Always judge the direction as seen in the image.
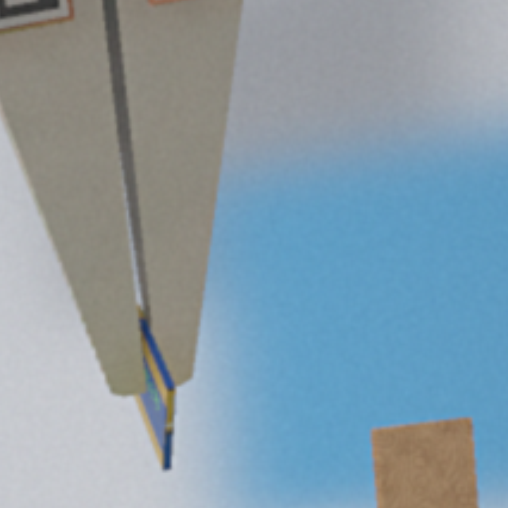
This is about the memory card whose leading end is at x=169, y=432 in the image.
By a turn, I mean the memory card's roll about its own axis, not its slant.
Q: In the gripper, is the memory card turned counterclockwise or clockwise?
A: Clockwise
